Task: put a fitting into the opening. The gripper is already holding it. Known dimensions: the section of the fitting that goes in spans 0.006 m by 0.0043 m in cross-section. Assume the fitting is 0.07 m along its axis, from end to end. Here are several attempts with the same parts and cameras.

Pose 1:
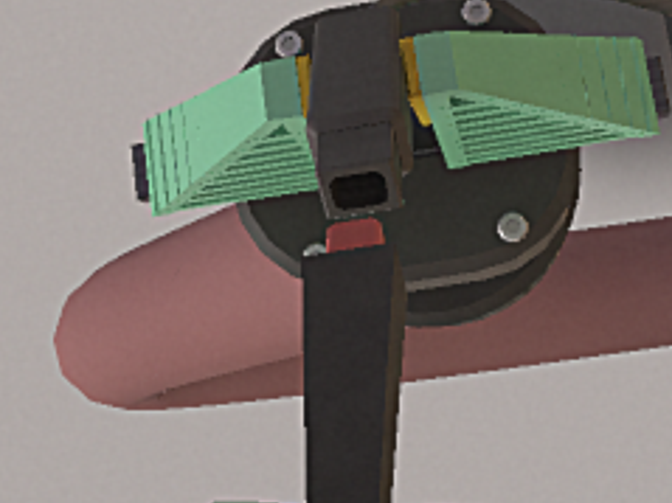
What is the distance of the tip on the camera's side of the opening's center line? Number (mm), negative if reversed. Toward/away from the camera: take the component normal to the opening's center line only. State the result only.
-0.1

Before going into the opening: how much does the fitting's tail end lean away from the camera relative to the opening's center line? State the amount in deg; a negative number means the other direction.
0

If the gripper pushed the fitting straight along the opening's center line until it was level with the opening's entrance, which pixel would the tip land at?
(357, 191)

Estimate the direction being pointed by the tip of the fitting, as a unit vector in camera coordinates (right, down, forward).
[-0.02, -0.53, 0.85]

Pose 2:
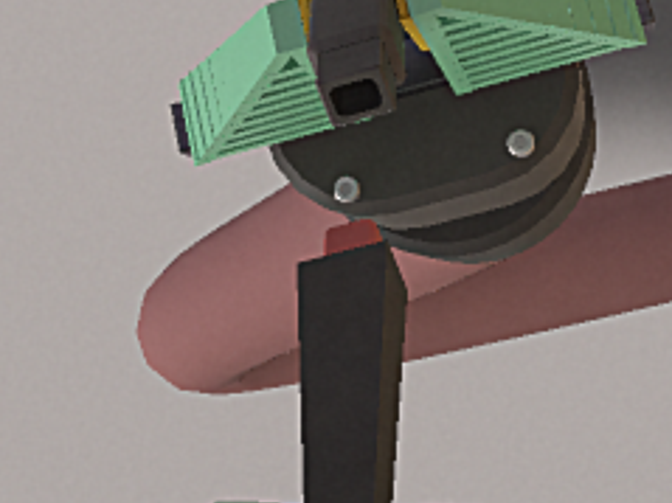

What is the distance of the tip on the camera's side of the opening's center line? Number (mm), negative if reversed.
+0.1

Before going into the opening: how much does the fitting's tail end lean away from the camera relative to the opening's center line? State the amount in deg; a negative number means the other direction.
0

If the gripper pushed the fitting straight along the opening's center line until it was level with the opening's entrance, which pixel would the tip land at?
(355, 97)

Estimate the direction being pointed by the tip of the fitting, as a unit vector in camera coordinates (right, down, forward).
[-0.03, -0.53, 0.85]

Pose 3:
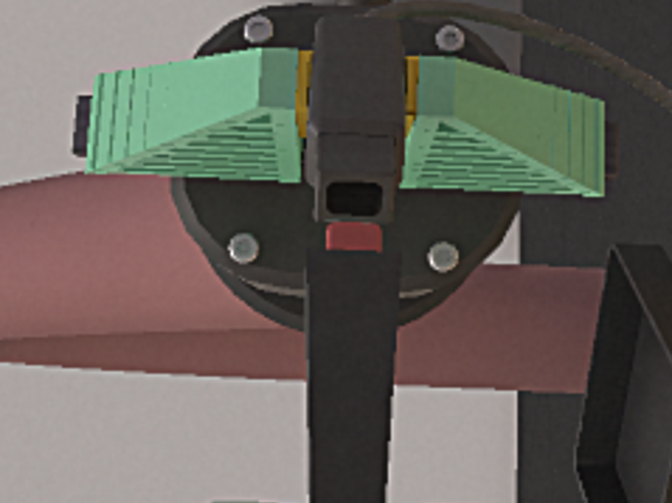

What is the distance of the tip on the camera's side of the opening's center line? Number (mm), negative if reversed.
0.0

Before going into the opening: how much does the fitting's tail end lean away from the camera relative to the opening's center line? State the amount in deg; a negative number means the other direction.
0

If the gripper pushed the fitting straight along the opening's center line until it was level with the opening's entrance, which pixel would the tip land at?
(354, 198)

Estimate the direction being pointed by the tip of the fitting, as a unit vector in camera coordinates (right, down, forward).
[-0.03, -0.53, 0.85]

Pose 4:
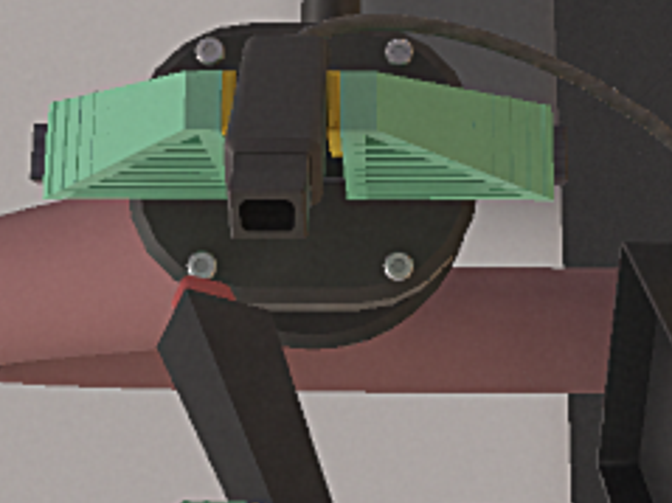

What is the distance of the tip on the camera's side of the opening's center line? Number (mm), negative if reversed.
-3.1

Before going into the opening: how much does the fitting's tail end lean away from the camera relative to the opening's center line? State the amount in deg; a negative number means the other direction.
-12

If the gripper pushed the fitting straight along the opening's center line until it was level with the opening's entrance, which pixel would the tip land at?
(214, 228)

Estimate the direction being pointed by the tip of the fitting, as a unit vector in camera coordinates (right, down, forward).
[-0.36, -0.37, 0.86]

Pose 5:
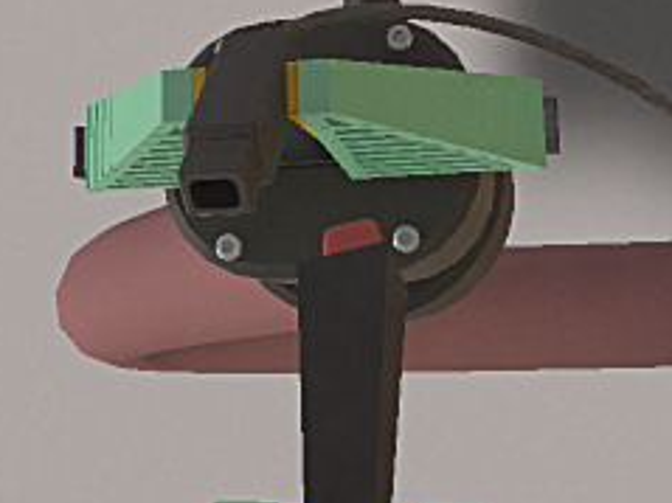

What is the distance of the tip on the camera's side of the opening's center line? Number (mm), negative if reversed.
+16.8

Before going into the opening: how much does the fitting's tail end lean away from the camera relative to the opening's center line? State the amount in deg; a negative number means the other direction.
-2

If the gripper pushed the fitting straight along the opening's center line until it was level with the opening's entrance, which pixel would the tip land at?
(373, 130)

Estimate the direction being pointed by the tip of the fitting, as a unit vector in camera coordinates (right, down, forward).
[-0.03, -0.53, 0.85]

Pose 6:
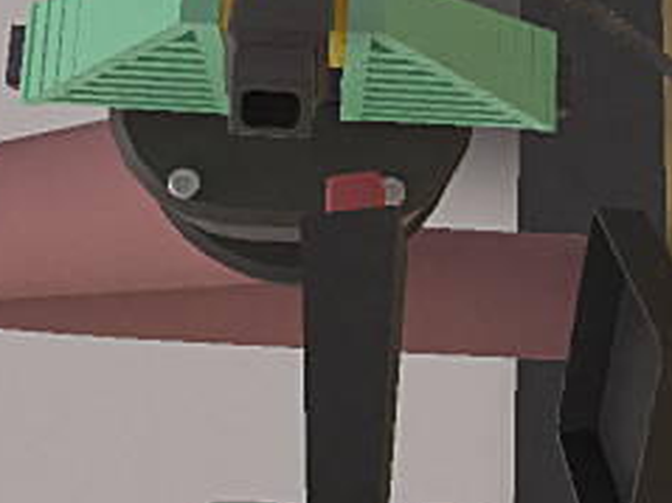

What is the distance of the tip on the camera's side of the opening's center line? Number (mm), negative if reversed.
-3.9

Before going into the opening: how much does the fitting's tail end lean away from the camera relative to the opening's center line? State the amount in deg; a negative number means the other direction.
+9

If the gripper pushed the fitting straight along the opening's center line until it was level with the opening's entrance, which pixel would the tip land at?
(357, 144)

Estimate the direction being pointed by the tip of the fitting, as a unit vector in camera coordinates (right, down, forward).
[-0.01, -0.66, 0.75]
